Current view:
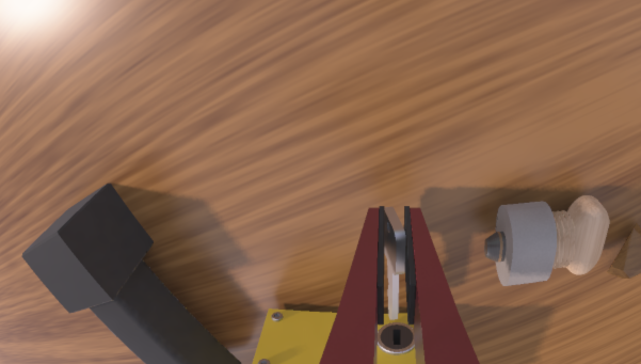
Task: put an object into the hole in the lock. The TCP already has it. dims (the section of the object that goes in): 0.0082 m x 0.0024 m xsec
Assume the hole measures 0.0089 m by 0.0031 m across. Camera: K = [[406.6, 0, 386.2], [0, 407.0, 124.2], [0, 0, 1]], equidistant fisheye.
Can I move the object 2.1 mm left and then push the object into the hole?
No. That move goes the wrong way. Roll the object 15° clockwise, as seen from its back end. Shift the object 2.1 mm right. Then guide it straight in.

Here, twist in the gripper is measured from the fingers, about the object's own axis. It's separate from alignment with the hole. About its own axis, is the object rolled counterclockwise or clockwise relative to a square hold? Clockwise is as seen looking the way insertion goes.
Counterclockwise
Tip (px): (392, 316)
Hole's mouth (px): (396, 336)
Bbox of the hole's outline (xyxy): [393, 329, 400, 344]
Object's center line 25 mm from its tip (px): (392, 273)
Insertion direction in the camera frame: [0.00, 0.93, 0.37]
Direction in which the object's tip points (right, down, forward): [0.00, 0.93, 0.37]
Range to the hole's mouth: 18.3 cm
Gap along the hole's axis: 13.5 mm
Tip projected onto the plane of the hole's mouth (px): (391, 336)
